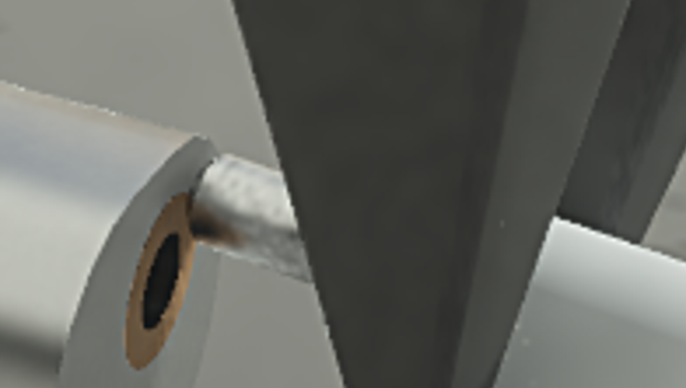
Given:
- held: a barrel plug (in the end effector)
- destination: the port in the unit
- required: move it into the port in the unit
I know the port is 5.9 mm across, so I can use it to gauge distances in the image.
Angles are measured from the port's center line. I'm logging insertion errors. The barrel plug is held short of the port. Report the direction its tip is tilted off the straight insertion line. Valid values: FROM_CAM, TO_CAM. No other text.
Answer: FROM_CAM
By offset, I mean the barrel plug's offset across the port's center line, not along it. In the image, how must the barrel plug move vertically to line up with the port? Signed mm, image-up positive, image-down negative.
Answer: -5.5 mm
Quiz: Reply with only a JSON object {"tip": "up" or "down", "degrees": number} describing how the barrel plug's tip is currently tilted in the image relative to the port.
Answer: {"tip": "up", "degrees": 4}
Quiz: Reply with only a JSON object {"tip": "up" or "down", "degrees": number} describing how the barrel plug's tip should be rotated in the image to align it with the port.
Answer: {"tip": "down", "degrees": 4}
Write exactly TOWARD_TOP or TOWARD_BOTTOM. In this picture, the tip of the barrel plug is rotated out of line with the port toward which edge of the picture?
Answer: TOWARD_TOP
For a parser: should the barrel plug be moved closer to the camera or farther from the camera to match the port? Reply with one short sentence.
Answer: It should be moved closer to the camera.
